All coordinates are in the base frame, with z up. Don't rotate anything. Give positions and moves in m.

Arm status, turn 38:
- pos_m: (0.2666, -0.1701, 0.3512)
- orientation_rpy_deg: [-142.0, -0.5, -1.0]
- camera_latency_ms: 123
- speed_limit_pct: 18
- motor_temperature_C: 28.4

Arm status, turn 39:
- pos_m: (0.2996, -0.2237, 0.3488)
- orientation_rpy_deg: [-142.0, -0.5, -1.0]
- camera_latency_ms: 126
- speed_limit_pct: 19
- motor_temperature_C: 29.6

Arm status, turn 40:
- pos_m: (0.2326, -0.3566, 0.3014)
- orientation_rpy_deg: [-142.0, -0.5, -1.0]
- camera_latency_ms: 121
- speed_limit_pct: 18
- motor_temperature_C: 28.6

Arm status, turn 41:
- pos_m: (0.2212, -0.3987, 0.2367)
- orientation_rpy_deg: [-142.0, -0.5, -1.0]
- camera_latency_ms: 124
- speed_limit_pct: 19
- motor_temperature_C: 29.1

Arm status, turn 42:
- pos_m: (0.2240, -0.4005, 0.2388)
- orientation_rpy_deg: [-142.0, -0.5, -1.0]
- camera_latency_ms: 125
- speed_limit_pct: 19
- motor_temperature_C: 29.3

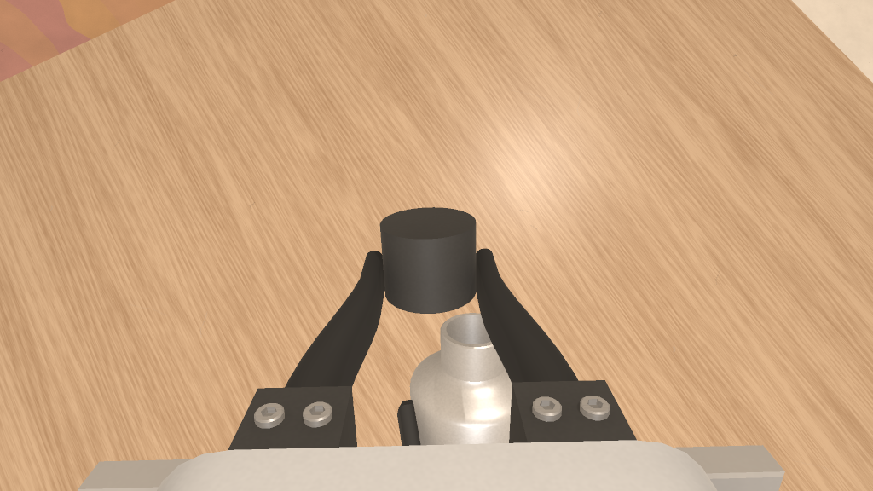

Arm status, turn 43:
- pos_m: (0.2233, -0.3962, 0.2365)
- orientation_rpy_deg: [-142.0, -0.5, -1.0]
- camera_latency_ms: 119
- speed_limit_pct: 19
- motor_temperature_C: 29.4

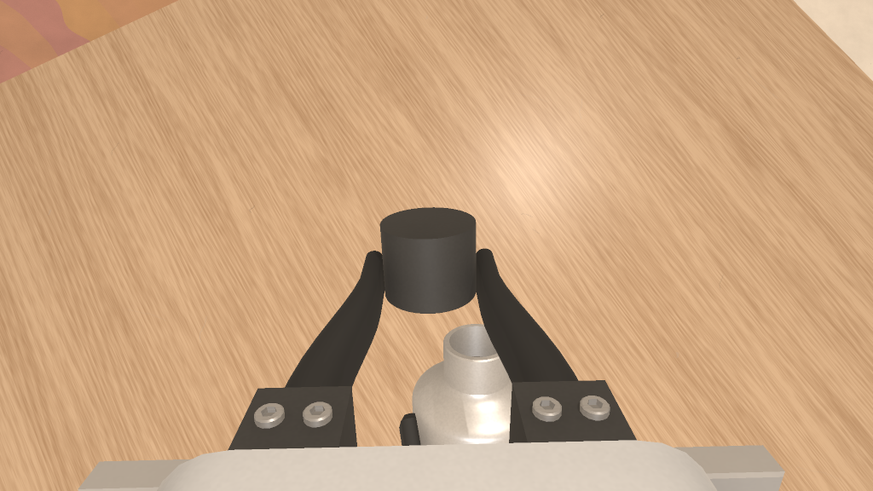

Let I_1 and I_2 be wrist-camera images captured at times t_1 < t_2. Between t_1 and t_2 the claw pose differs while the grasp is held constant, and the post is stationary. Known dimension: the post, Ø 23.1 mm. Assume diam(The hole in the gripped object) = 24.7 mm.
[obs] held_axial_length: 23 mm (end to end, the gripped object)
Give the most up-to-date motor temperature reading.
29.4 C
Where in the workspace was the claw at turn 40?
(0.2326, -0.3566, 0.3014)
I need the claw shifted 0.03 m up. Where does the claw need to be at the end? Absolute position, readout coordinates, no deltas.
(0.2233, -0.3962, 0.2665)
